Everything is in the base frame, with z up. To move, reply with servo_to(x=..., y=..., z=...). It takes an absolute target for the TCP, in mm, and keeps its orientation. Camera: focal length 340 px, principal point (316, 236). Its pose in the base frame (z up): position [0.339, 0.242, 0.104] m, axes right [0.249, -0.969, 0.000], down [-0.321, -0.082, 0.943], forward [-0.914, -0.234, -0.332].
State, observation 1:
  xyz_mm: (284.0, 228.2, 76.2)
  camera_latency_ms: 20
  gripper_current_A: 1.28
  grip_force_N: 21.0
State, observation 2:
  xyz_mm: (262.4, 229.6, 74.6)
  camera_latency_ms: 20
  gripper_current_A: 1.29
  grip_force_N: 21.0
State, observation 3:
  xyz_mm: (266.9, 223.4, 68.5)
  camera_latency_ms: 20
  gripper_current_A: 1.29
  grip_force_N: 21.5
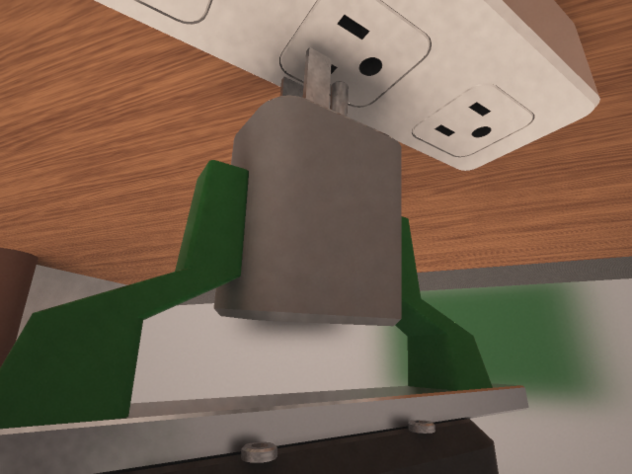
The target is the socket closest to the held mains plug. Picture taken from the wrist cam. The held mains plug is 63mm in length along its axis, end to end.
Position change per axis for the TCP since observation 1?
(-17.1, -4.8, -7.7)
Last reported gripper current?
1.29 A
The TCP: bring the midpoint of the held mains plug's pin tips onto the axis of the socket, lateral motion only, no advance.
servo_to(x=272.9, y=216.7, z=68.5)
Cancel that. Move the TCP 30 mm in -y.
servo_to(x=266.9, y=193.4, z=68.5)
